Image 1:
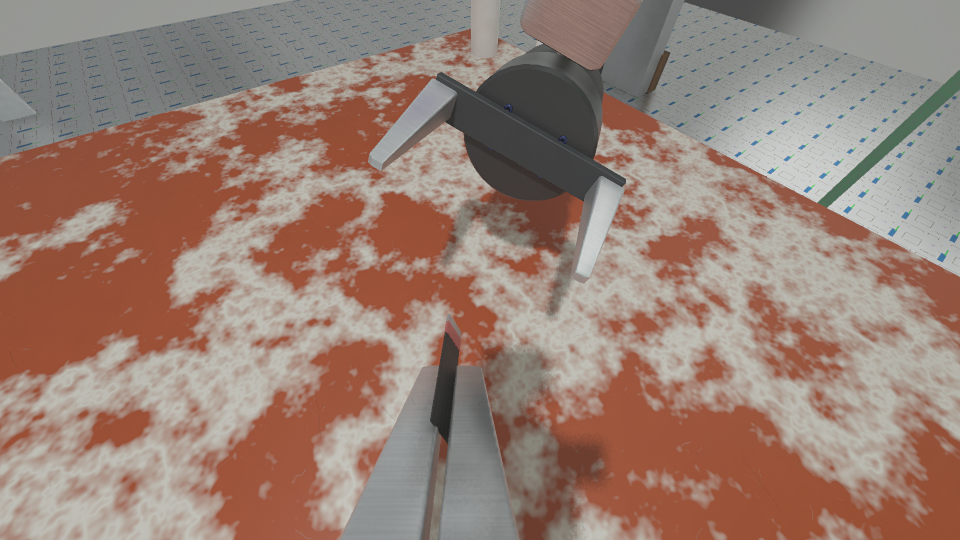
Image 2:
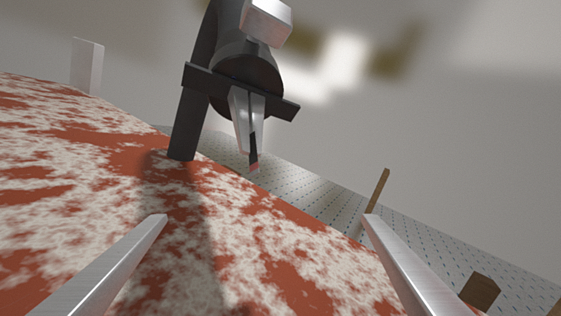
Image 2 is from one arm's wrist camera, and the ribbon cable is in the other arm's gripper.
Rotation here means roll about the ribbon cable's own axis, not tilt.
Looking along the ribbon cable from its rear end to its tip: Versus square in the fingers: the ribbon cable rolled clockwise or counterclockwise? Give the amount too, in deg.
27° counterclockwise
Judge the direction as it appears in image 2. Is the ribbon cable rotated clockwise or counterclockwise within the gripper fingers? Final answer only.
clockwise
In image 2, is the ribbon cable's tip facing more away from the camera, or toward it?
toward
